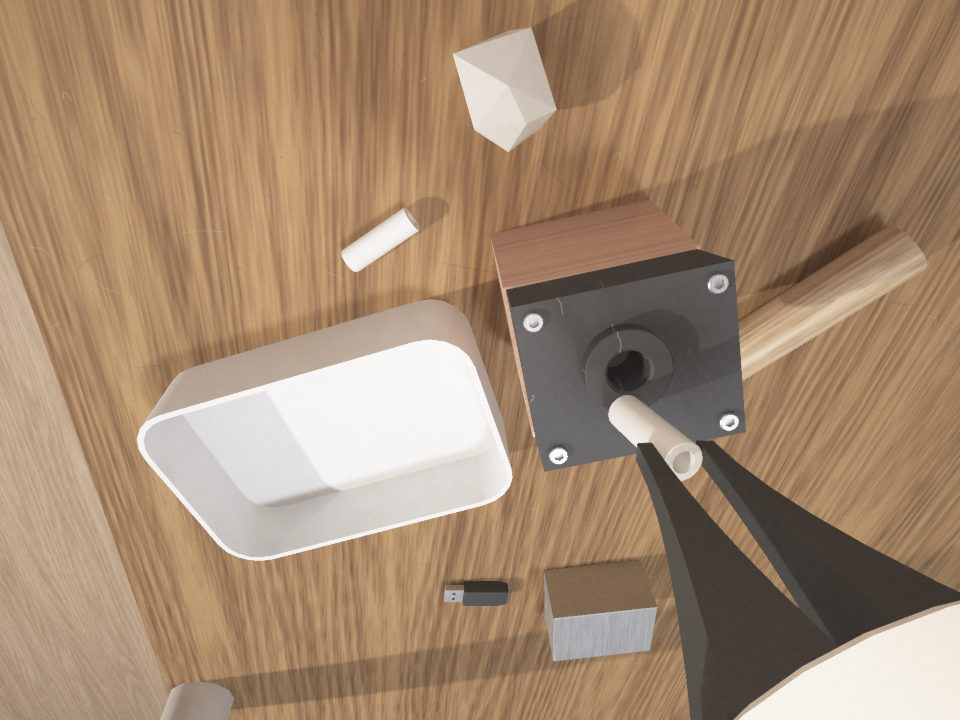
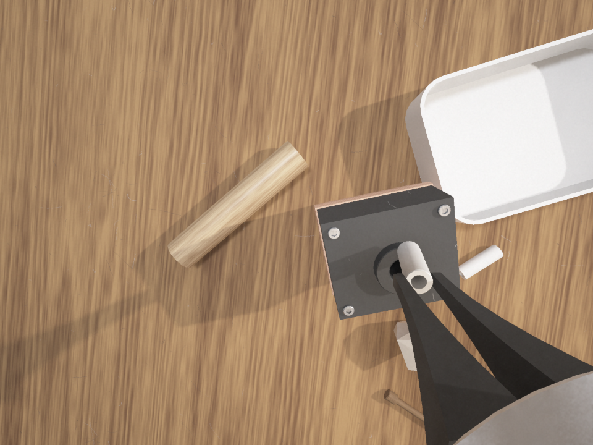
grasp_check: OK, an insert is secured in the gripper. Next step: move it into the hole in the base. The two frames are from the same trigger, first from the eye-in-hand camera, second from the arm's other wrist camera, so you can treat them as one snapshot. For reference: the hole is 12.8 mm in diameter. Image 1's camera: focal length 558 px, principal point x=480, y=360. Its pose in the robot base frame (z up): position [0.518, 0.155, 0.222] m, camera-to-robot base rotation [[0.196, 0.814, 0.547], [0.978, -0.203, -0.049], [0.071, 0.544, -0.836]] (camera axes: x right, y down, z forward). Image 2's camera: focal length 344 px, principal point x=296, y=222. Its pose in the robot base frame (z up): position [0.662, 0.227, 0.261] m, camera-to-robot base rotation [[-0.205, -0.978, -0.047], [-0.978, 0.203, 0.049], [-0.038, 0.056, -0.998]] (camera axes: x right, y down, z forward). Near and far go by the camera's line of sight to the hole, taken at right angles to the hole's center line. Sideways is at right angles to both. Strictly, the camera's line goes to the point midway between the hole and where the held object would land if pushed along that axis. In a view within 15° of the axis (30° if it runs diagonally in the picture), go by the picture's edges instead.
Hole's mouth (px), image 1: x=629, y=372
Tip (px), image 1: x=625, y=411
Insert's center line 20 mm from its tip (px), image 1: x=659, y=441
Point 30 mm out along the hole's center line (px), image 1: x=663, y=413
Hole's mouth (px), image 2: x=402, y=271
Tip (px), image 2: x=408, y=251
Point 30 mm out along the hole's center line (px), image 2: x=425, y=303
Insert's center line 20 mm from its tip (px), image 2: x=414, y=269
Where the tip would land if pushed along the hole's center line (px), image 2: x=407, y=249
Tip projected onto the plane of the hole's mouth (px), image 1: x=623, y=408

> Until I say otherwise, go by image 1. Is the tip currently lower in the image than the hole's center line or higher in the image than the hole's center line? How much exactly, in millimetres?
Lower, 11.6 mm

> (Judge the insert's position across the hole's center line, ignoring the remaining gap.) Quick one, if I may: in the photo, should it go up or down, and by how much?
Up, 11.6 mm

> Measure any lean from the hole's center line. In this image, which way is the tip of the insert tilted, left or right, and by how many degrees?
Left, 11 degrees

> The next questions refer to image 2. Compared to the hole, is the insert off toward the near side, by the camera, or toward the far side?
Toward the near side, 8.5 mm.

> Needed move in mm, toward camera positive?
-8.5 mm
